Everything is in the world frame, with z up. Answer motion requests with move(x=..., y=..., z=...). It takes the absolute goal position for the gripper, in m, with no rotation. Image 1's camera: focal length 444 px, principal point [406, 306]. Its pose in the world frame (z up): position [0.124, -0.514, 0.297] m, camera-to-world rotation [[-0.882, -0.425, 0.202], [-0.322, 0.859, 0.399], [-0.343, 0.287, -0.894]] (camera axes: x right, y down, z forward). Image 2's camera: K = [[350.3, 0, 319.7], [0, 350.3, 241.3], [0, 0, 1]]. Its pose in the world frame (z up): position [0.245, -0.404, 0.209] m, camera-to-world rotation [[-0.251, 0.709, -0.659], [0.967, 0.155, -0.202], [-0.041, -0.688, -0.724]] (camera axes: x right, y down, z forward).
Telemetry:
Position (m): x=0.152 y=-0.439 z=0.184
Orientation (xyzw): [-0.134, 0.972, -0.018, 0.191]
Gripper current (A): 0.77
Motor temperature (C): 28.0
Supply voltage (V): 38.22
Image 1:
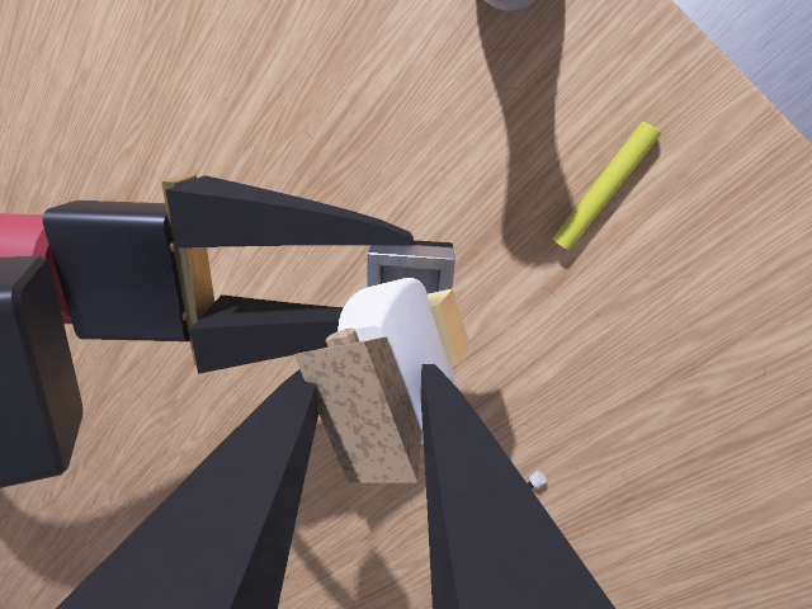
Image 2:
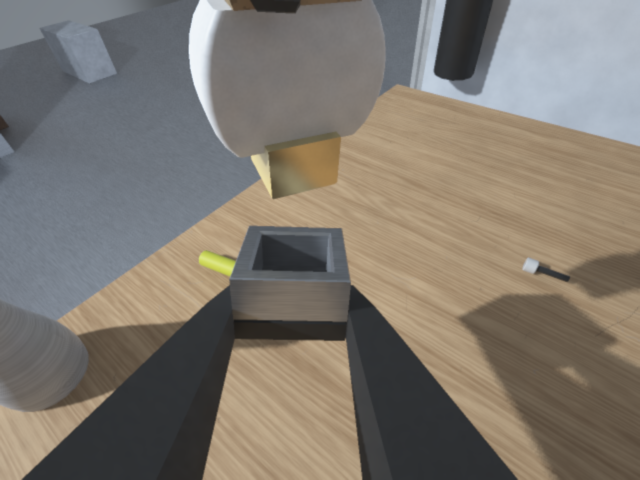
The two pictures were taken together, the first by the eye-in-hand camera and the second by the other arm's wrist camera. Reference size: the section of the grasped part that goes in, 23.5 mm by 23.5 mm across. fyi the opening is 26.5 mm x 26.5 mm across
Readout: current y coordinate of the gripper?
-0.439

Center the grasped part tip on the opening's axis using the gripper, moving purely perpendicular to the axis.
move(x=0.162, y=-0.435, z=0.187)
